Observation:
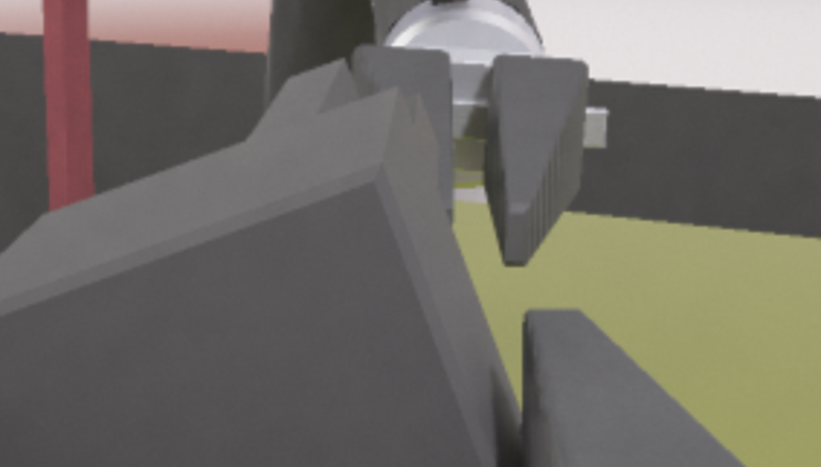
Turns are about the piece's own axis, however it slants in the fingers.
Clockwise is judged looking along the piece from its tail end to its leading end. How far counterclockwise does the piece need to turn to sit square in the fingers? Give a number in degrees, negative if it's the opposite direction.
-20

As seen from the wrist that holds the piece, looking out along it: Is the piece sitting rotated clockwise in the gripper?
no

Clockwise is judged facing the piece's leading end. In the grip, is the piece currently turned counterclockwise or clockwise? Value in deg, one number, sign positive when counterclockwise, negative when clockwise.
-20

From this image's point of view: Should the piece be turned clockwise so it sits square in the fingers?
yes
